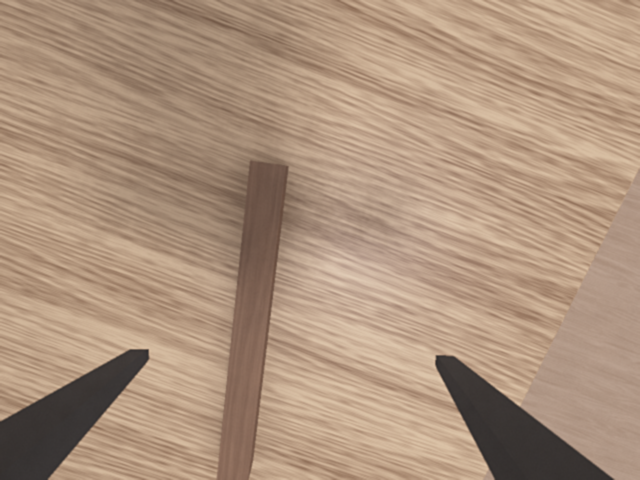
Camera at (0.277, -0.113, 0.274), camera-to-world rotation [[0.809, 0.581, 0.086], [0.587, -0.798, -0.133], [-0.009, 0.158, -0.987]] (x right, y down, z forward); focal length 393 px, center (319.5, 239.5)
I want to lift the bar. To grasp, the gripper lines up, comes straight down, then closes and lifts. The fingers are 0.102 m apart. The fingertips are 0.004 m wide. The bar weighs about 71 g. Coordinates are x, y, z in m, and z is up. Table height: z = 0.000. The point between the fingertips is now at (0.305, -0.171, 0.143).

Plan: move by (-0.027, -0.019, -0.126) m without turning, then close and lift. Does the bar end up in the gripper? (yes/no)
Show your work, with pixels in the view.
Open fingertips: (182, 269) and (333, 272)
Their height above the table: 0.016 m
Way in: clear.
The fingers overlap it by 0.007 m from their tips.
Width at the pads: 0.022 m
Once gripped, the pads press on it about 5° from head-on.
Weight: about 71 g
Center of mass: (251, 326), 0.042 m horizontally from the middle of where it's gripped
The pads can hold that.
Answer: yes

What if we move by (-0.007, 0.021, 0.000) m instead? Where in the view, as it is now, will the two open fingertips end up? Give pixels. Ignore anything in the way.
(164, 298) and (458, 303)

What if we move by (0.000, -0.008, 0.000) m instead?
(137, 370) and (421, 375)

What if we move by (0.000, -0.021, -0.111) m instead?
(207, 302) and (365, 305)

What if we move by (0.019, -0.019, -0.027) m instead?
(190, 383) and (425, 388)

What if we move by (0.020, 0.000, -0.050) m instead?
(228, 330) and (438, 335)

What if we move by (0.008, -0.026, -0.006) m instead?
(137, 409) and (403, 415)

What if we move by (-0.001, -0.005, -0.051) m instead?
(187, 314) and (397, 318)

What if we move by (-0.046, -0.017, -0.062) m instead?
(109, 273) and (309, 277)
